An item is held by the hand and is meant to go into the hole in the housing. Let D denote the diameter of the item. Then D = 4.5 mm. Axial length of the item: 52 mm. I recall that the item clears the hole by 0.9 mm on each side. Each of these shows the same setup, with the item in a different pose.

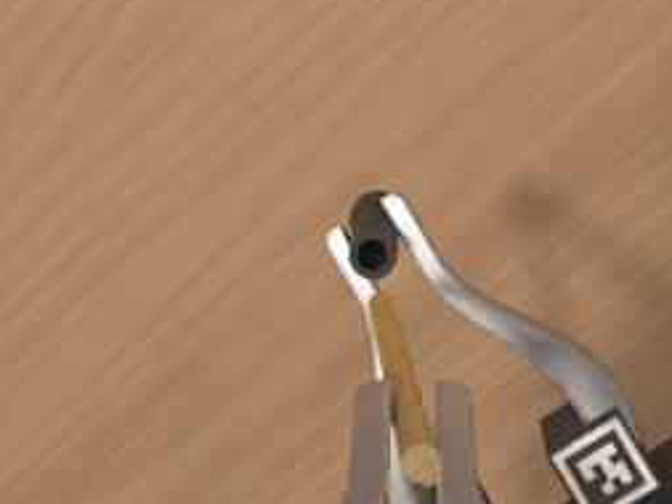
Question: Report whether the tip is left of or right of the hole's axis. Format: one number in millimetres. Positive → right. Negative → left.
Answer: 3
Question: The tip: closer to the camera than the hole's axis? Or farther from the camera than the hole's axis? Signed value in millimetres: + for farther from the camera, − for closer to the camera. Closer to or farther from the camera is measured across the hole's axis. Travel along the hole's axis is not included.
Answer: 0

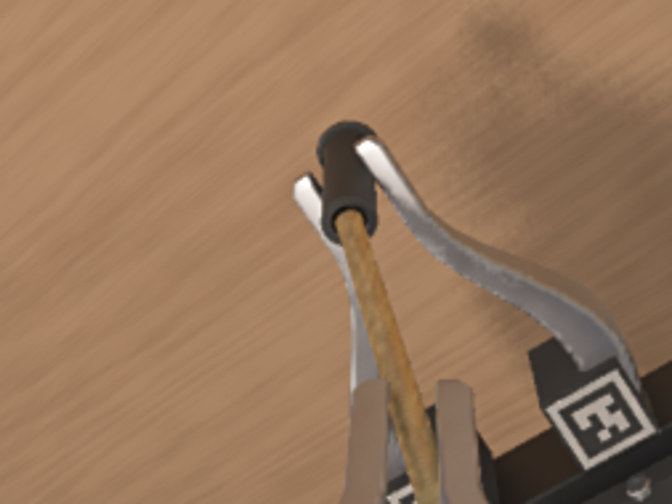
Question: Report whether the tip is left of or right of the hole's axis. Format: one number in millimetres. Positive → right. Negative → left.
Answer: 0
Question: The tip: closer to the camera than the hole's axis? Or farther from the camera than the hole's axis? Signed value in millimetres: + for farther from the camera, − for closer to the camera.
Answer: -2

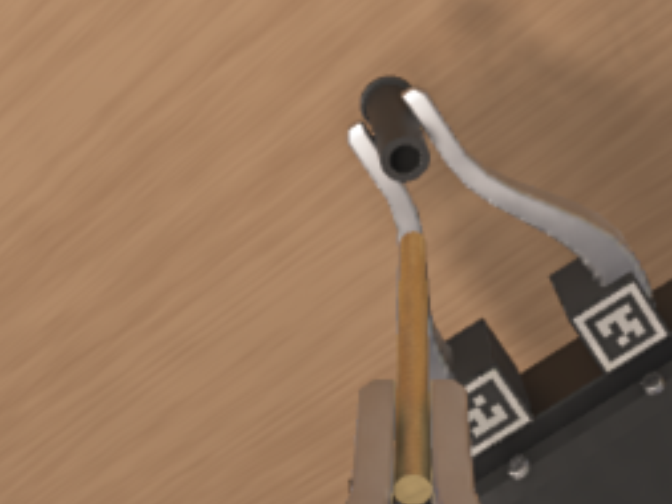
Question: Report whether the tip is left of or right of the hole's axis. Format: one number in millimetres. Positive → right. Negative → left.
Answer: -3
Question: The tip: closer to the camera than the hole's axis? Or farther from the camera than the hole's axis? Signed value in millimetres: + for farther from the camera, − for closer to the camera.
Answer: 2

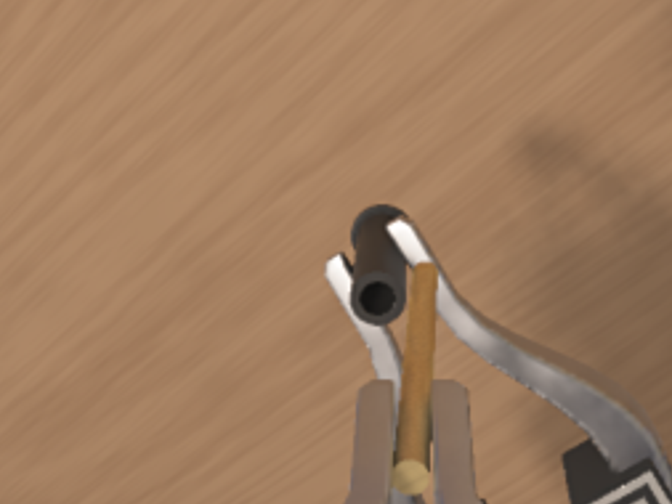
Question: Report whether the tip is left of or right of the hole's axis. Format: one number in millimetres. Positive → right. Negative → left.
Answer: 8
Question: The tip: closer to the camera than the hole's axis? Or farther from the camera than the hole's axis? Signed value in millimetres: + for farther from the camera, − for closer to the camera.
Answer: -6

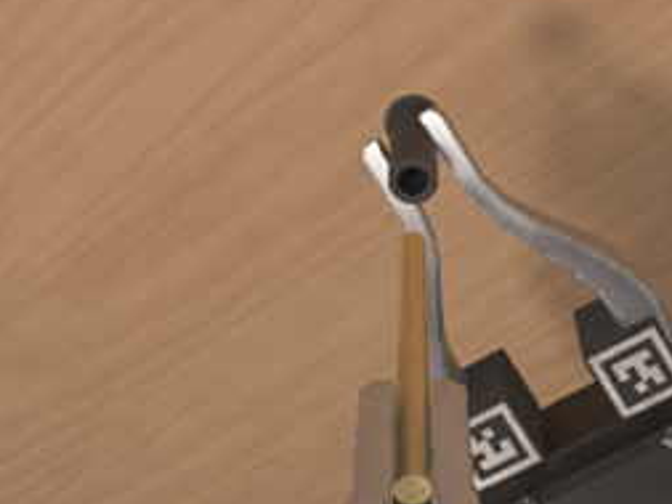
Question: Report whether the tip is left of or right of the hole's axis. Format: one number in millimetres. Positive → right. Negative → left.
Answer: 0
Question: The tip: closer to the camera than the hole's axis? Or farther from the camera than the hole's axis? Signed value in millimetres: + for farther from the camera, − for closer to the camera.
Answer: 0

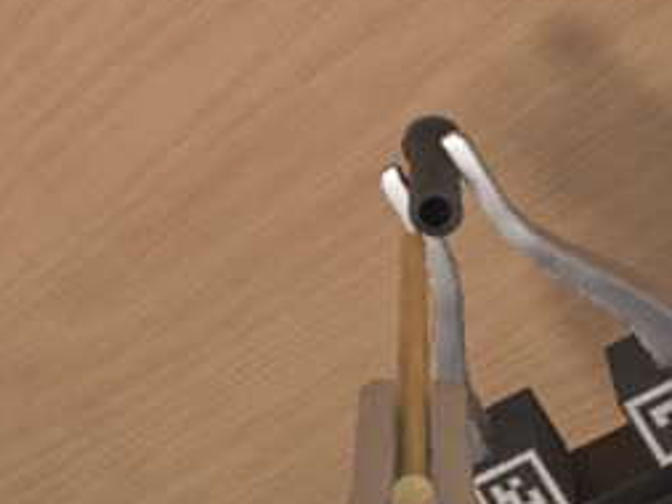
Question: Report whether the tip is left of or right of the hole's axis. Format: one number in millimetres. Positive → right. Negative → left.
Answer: -4
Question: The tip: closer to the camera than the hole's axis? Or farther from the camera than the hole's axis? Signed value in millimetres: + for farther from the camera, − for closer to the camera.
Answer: 1

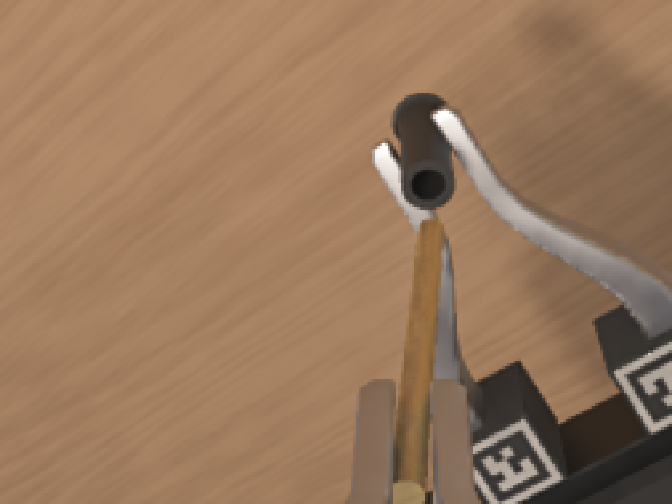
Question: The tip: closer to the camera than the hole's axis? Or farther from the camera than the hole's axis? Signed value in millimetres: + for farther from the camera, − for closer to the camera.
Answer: 3

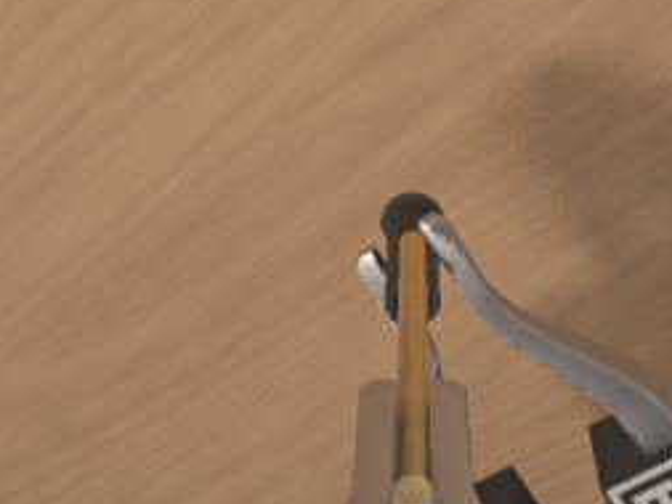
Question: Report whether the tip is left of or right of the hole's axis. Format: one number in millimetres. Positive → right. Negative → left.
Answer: 0
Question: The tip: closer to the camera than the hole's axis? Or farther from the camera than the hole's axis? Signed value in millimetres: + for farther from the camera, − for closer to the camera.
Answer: -12
